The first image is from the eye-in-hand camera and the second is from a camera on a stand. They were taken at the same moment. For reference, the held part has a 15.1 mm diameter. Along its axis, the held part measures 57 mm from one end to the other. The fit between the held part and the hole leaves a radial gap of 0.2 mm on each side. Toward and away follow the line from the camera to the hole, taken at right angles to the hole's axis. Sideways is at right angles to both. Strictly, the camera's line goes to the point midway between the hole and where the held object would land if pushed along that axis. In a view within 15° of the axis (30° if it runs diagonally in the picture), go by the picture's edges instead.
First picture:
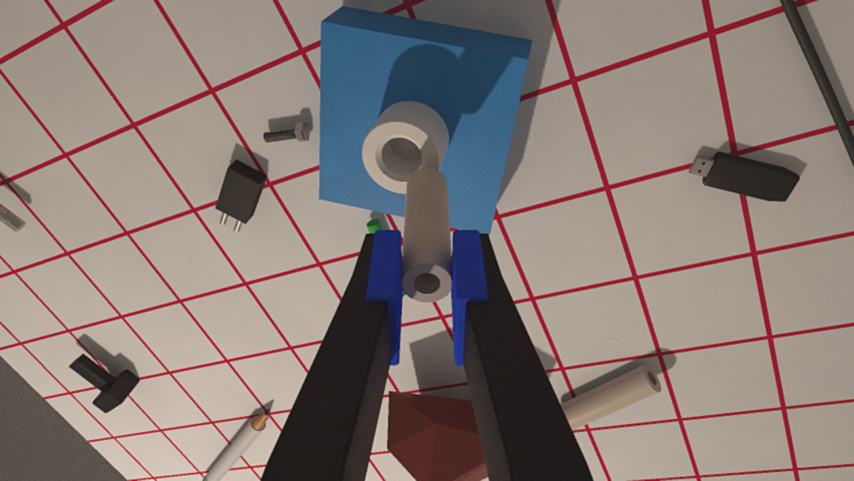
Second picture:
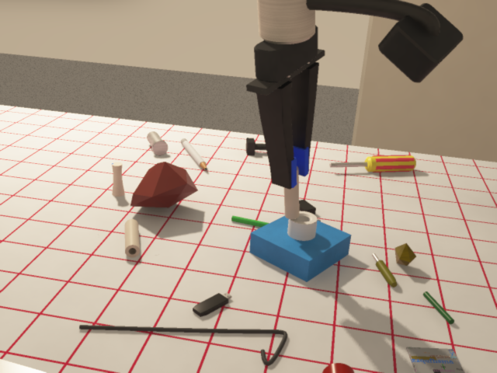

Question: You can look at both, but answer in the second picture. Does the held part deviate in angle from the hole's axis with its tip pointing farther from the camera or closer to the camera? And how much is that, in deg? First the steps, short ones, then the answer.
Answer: If it were straight, the held part would be seen about 63° from end-on
It's seen about 53° from end-on
Its rear end leans 63 - 53 = 10° closer to the camera, so its tip points farther from the camera
Answer: farther, 10 degrees
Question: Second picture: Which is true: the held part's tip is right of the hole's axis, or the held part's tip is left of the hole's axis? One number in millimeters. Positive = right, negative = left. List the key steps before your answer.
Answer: Tip at (292, 214), hole at (303, 217)
Gap along the axis ≈ 4.8 mm
Pushed straight in, it lands at (291, 218)
Its miss has a component of 11.4 px left
Scale that way ≈ 0.96 px/mm
Offset = 11.4 / 0.96 = 11.9 mm
Answer: -11.9
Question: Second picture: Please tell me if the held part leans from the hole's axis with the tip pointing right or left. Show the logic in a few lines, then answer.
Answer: Tip at (292, 214)
30 mm back along its center line: (291, 191)
If it were straight, that would be at (294, 188)
The difference has a component of 2.9 px left
At about 0.99 px/mm, that's 2.9 / 0.99 = 2.9 mm
Its rear end leans asin(2.9 / 30) = 6° that way, so its tip points right
Answer: right
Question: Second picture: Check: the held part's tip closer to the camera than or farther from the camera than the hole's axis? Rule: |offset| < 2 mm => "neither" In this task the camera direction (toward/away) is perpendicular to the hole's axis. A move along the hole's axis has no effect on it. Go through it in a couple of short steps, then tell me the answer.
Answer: The second picture: tip at (292, 214), hole at (303, 217)
The first picture: tip at (426, 186), hole at (400, 158)
Let g be the gap along the axis, d the offset away from the second picture's camera, and s the offset to the right in the second picture
s ≈ -11.8 mm
In the second picture it looks 1.3 mm out along the axis: 0.89 g + 0.46 d + 0.01 s = 1.3
In the first picture it looks 13.3 mm across the axis (right is positive): -0.59 d - 0.81 s = 13.3
Solving: g = 4.9 mm, d = -6.3 mm
Answer: closer
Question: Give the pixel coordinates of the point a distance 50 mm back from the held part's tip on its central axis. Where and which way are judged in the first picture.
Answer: (426, 268)
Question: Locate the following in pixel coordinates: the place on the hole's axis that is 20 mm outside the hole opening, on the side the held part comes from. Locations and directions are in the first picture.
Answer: (386, 184)
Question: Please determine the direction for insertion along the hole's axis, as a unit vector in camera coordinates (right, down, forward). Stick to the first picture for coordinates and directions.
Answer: [0.20, -0.55, 0.81]
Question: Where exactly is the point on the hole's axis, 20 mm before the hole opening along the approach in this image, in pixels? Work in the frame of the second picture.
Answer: (305, 200)
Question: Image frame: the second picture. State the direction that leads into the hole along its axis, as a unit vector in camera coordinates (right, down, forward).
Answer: [-0.06, 0.91, 0.41]
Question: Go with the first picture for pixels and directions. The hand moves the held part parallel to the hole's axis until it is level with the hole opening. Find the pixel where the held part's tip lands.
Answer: (429, 179)
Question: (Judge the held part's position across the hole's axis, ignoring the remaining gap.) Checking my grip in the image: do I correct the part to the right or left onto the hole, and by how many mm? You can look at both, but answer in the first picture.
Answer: Left, 13.1 mm
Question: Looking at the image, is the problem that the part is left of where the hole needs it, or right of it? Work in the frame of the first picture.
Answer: It's right of it.
